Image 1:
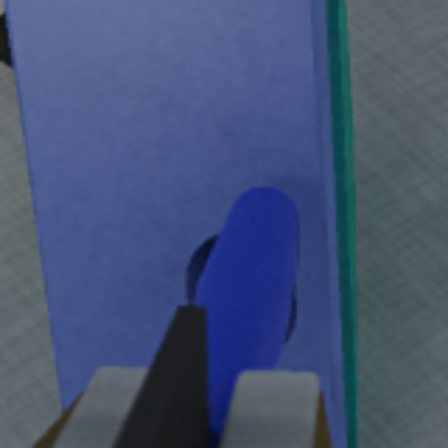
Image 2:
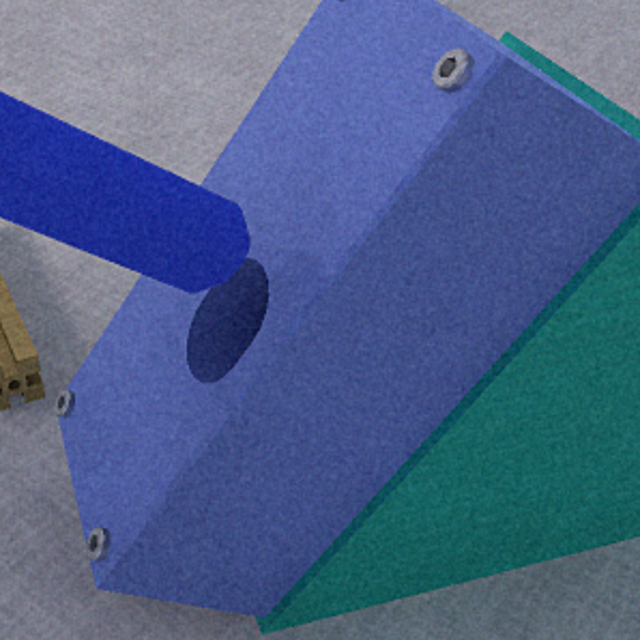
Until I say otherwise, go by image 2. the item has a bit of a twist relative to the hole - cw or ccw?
cw
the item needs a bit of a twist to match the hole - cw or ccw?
ccw
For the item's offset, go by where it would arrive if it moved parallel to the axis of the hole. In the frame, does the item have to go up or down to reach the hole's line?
It has to go down in the frame.
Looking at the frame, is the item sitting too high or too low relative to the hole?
Too high
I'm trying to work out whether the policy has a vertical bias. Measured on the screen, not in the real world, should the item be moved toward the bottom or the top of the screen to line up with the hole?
Bottom
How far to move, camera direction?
11.6 mm away from the camera.
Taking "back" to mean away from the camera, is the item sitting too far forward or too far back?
too far forward
